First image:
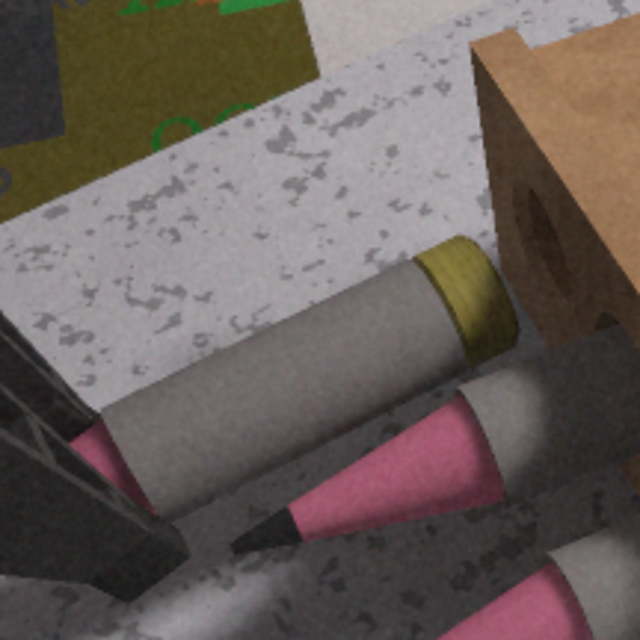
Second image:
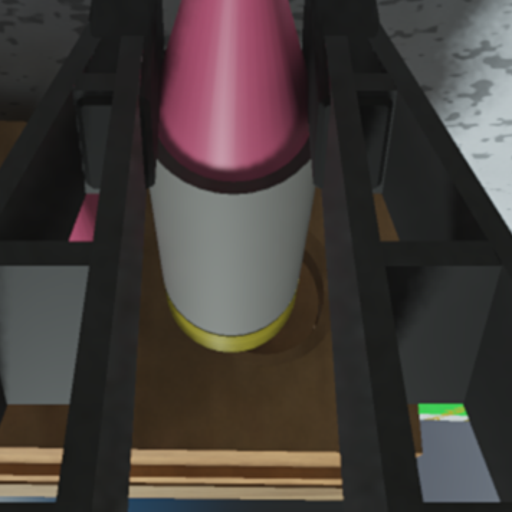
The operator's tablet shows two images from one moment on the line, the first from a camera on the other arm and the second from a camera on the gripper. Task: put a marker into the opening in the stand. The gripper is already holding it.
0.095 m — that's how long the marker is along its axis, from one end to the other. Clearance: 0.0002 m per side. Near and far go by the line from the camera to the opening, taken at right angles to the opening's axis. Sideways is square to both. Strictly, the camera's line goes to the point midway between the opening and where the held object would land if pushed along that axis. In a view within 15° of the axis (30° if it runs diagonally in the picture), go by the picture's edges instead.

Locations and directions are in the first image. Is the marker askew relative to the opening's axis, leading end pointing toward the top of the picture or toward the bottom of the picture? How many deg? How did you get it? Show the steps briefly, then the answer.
Leading end at x=491, y=288
50 mm back along its center line: x=187, y=440
If it were straight, that would be at x=172, y=409
The difference has a component of 34.2 px toward the bottom of the picture
At about 7.1 px/mm, that's 34.2 / 7.1 = 4.8 mm
Its tail end leans asin(4.8 / 50) = 6° that way, so its leading end points toward the top of the picture
So: 6° up

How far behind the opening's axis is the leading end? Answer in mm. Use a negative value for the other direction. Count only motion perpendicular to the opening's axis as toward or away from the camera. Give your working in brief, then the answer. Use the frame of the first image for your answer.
The first image: leading end at x=491, y=288, opening at x=542, y=250
The second image: leading end at x=230, y=286, opening at x=265, y=286
Let g be the gap along the axis, d the offset away from the first image's camera, and s the offset downward in the first image
s ≈ 2.7 mm
In the first image it looks 9.2 mm out along the axis: 0.97 g + 0.24 d = 9.2
In the second image it looks -2.1 mm out along the axis: 0.28 g + 0.92 d + 0.27 s = -2.1
Solving: g = 11.1 mm, d = -6.4 mm
So: -6.4

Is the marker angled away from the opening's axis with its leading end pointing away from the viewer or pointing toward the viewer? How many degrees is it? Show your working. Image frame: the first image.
If it were straight, the marker would be seen about 78° from end-on
It's seen about 77° from end-on
Its tail end leans 78 - 77 = 1° toward the viewer, so its leading end points away from the viewer
So: 1° away

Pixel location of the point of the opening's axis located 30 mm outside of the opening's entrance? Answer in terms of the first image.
x=363, y=317

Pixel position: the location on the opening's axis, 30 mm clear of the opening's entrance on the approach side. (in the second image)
x=293, y=226

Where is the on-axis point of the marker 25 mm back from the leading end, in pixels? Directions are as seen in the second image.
x=231, y=224

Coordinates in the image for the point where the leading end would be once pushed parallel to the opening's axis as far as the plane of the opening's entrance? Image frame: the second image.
x=224, y=305

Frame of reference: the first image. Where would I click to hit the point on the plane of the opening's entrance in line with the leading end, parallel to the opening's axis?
x=558, y=263
